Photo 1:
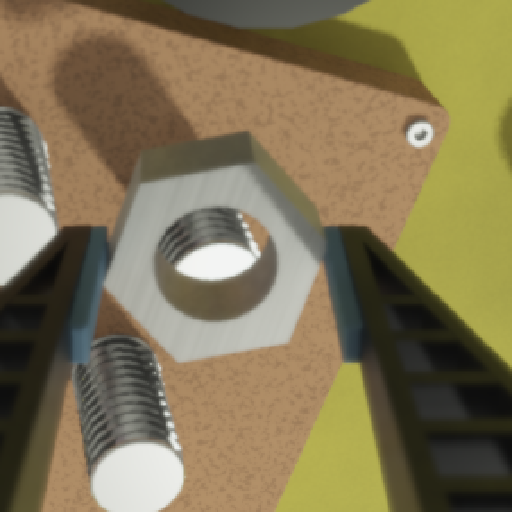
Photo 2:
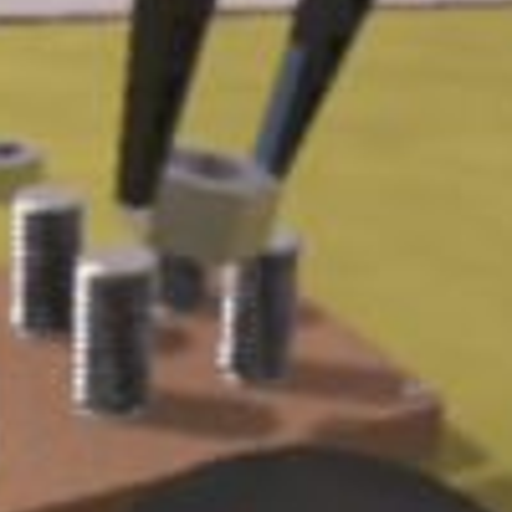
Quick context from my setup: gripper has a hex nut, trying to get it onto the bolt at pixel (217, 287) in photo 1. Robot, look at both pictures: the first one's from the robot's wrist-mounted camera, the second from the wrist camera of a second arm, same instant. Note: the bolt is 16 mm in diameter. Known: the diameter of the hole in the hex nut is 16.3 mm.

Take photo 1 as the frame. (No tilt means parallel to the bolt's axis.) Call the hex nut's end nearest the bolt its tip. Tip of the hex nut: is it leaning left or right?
Right.
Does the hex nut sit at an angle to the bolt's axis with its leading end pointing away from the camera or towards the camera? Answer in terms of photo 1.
away
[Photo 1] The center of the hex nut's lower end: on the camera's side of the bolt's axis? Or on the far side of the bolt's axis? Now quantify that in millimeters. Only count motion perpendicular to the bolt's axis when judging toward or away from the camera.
camera's side, 15.9 mm
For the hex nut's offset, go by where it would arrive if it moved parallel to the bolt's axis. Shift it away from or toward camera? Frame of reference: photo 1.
Away
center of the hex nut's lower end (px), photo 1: [211, 225]
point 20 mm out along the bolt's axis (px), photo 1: [244, 364]
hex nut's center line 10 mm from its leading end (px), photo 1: [214, 253]
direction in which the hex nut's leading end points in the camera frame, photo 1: [-0.04, -0.29, 0.96]
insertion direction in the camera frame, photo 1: [-0.19, -0.40, 0.90]
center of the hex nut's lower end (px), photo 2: [189, 233]
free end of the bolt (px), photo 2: [117, 256]
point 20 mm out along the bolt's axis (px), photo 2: [121, 158]
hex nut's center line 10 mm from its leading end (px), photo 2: [202, 183]
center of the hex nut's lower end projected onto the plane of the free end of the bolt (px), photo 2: [186, 278]
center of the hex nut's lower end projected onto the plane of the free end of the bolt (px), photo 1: [200, 195]
